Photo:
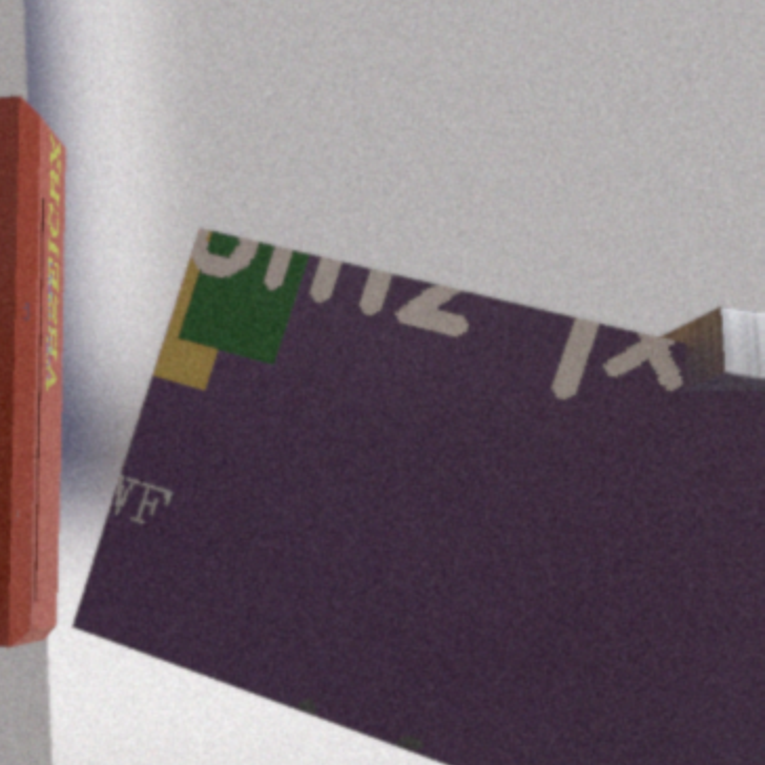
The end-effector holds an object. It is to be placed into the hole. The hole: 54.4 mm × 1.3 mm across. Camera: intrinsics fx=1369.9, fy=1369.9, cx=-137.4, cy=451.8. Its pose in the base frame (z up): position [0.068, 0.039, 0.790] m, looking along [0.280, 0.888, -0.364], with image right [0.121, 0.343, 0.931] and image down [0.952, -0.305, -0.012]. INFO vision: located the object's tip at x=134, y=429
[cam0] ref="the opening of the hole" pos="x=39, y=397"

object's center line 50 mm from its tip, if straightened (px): x=568, y=426
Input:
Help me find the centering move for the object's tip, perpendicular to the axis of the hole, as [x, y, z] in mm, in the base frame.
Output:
[-3.6, 2.9, 0.0]
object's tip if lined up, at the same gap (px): x=137, y=396
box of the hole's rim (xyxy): [34, 204, 44, 594]
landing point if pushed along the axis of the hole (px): x=36, y=429
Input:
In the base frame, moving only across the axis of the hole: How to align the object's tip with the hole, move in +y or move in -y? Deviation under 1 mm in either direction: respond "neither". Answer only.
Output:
+y
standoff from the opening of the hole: 13.0 mm
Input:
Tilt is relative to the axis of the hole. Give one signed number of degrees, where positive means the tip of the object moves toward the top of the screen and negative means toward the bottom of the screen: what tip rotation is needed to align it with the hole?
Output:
-17
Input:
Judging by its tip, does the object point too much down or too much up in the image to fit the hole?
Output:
up
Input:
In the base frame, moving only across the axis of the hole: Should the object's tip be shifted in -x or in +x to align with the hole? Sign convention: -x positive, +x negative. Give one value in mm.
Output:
3.6
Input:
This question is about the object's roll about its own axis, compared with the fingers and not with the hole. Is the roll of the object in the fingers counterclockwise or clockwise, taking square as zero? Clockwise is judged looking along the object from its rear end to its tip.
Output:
counterclockwise
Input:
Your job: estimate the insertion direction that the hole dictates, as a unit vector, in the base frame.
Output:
[-0.01, 0.00, -1.00]
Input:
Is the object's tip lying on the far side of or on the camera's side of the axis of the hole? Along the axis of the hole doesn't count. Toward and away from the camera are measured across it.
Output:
camera's side
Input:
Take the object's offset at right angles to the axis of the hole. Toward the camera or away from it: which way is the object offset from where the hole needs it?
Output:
Toward
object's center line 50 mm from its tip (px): x=548, y=554
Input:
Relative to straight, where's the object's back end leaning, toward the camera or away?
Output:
It's leaning toward the camera.
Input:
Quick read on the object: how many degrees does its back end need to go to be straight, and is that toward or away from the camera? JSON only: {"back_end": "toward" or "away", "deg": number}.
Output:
{"back_end": "away", "deg": 3}
